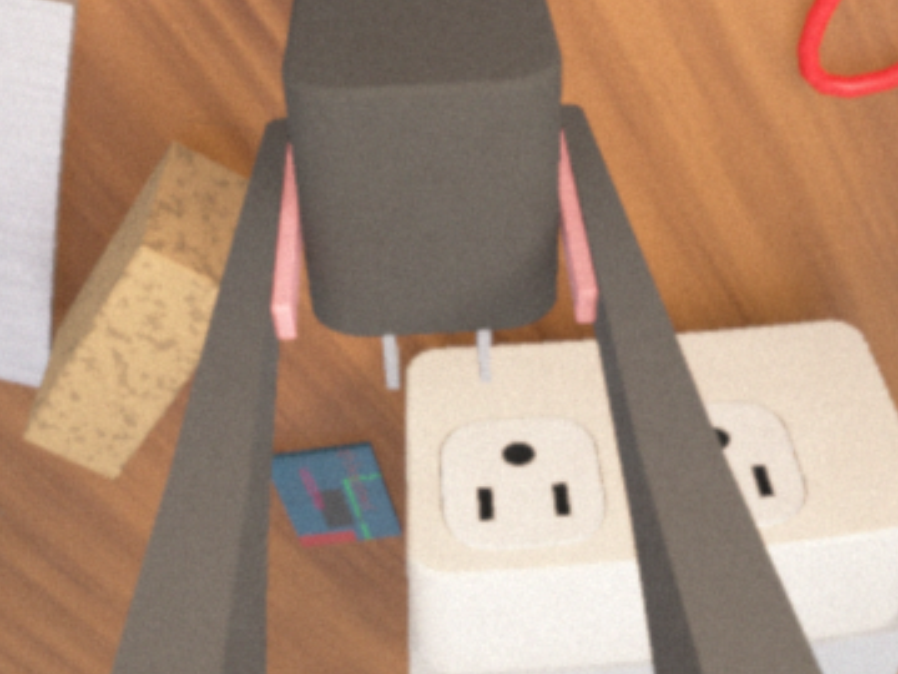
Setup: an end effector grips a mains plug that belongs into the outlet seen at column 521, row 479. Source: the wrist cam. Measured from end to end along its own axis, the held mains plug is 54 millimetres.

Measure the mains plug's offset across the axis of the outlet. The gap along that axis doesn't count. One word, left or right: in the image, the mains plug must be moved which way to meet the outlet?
right

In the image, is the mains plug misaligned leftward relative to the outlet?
Yes

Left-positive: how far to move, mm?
-12.5 mm

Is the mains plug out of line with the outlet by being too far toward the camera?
Yes

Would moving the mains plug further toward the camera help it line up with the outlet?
No
